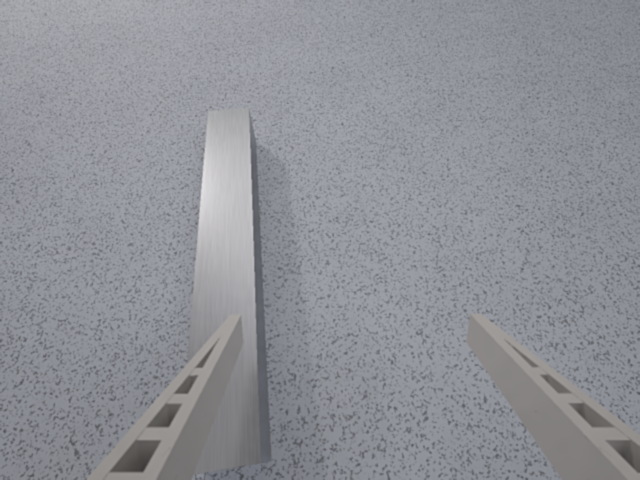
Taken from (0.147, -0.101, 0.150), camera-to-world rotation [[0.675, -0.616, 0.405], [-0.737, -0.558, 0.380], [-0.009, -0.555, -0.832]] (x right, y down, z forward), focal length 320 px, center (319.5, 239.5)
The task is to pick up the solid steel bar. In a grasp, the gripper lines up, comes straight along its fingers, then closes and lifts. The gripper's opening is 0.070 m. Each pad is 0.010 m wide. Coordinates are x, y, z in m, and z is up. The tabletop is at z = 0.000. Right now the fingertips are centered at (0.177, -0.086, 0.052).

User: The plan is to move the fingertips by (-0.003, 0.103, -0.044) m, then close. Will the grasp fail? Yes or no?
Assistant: Yes

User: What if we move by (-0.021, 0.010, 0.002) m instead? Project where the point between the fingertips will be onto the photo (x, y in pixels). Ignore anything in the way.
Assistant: (284, 355)

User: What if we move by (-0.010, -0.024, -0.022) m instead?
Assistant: (387, 420)

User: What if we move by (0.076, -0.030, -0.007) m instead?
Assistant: (536, 242)

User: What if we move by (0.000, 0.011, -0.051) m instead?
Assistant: (326, 348)
